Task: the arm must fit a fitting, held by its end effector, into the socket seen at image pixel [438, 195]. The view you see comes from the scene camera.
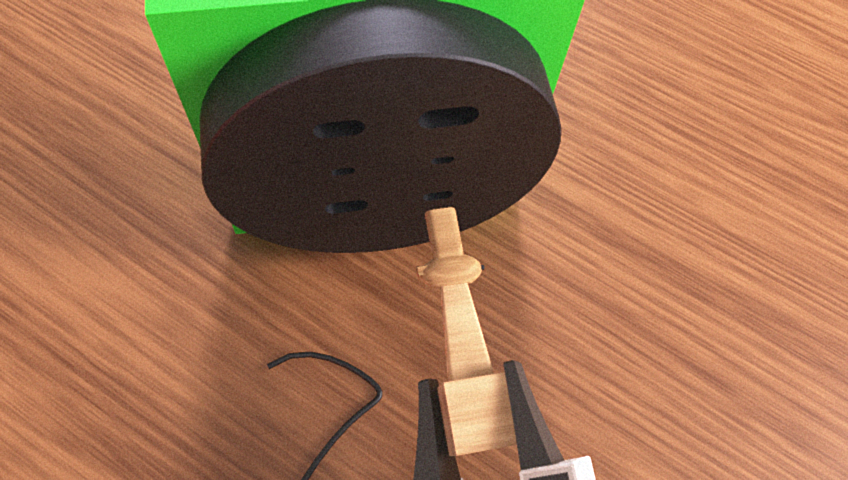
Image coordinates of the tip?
[439, 211]
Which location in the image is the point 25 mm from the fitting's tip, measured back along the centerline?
[452, 277]
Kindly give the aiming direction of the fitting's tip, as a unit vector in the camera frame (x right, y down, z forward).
[-0.17, -0.95, 0.26]
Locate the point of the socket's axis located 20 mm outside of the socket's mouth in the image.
[447, 243]
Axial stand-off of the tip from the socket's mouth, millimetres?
11.0 mm
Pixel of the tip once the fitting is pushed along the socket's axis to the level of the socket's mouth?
[434, 184]
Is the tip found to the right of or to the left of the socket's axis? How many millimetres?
0.5 mm left
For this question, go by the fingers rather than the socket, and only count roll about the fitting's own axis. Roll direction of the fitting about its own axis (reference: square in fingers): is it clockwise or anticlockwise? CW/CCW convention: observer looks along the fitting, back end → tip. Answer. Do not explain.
clockwise
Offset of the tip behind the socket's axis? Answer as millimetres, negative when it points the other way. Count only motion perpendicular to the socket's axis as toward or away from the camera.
-8.8
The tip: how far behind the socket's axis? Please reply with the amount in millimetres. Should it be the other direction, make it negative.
-8.8
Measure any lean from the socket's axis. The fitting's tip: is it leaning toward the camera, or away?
toward
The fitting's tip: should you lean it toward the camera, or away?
away
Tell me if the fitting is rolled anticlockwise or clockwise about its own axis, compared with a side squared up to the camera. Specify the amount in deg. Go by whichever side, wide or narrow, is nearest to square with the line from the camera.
10.2° clockwise
